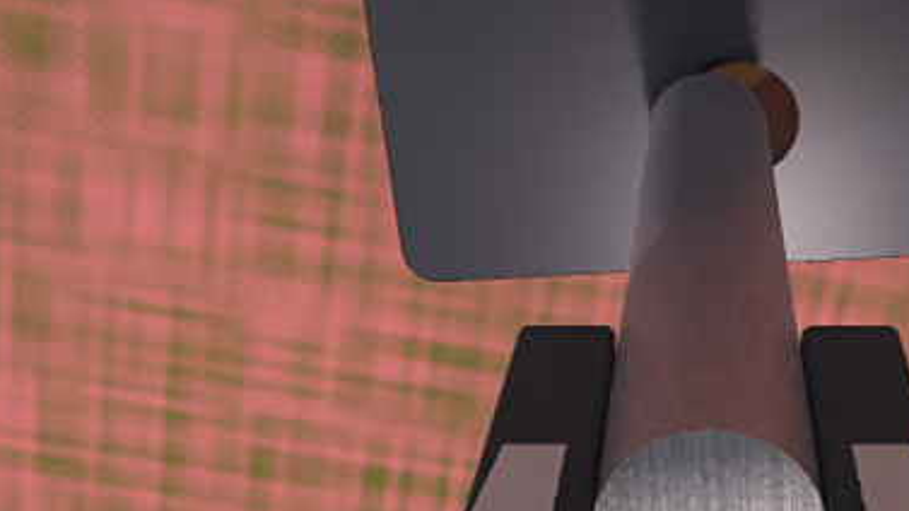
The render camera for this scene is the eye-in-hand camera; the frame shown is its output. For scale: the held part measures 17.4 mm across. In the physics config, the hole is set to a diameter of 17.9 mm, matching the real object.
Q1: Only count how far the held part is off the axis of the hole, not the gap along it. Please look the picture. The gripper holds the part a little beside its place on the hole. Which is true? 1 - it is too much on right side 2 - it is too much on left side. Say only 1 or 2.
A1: 2

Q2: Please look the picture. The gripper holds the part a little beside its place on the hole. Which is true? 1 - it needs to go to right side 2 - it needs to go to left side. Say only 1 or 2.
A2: 1
